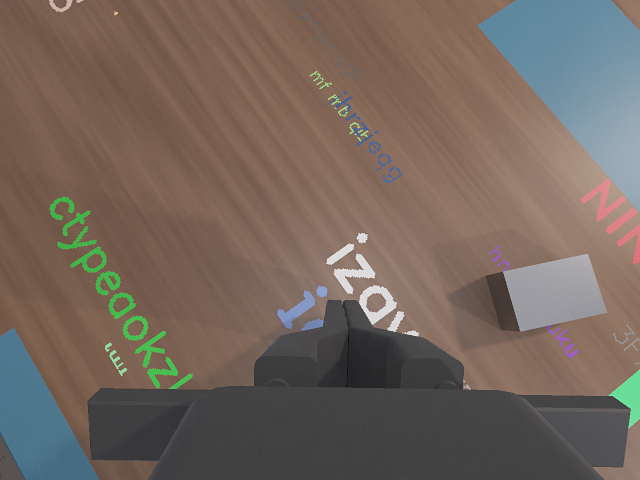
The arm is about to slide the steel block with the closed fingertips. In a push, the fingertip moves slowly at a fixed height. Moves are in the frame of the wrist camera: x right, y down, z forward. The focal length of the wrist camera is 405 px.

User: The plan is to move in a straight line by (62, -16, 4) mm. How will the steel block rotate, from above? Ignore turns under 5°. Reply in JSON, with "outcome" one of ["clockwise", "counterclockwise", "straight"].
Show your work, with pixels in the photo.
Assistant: The push goes from (341, 330) to (514, 284).
In the photo, it goes mostly right.
The center of mass is at (543, 293).
The push's line passes above the center of mass.
Pushing right, above the center of mass, turns it clockwise.
Answer: {"outcome": "clockwise"}
